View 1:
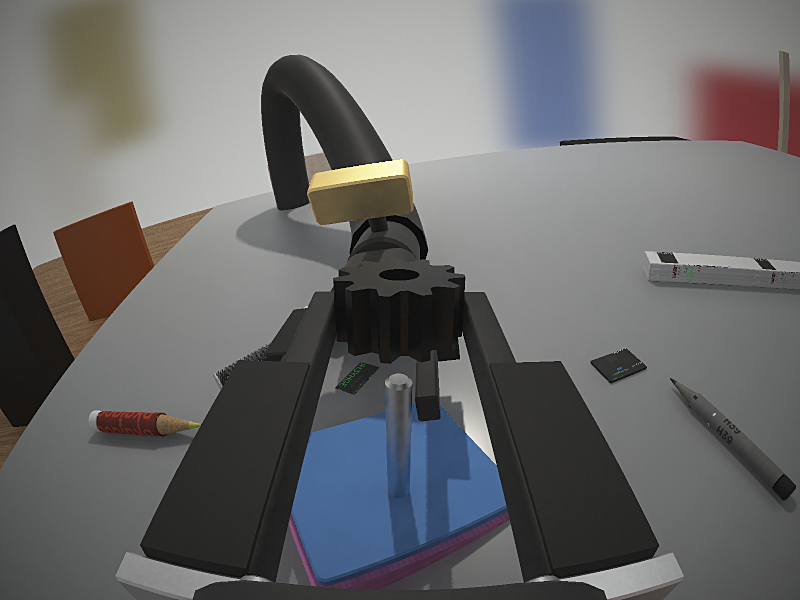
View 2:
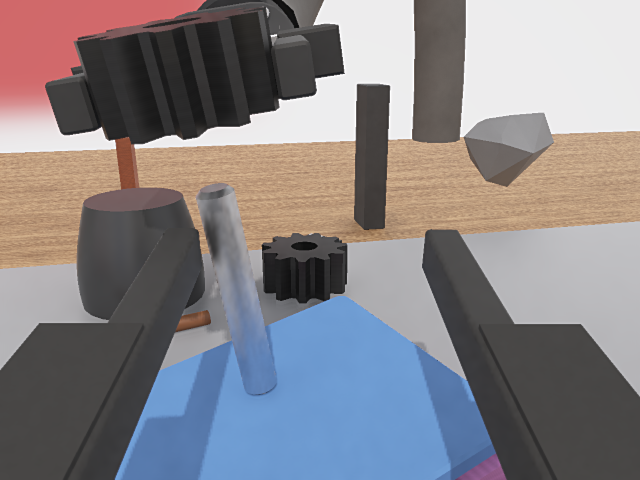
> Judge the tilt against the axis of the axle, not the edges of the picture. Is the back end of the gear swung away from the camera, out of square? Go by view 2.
No
